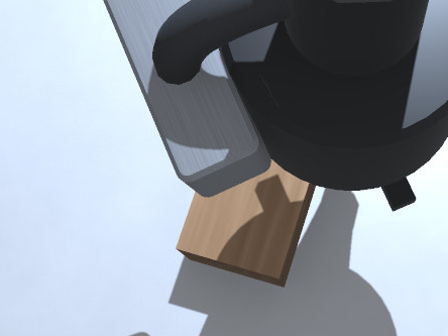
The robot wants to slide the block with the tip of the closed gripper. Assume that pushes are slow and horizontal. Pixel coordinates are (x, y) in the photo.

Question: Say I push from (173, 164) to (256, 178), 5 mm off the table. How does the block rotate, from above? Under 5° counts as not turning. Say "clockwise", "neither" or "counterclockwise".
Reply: clockwise
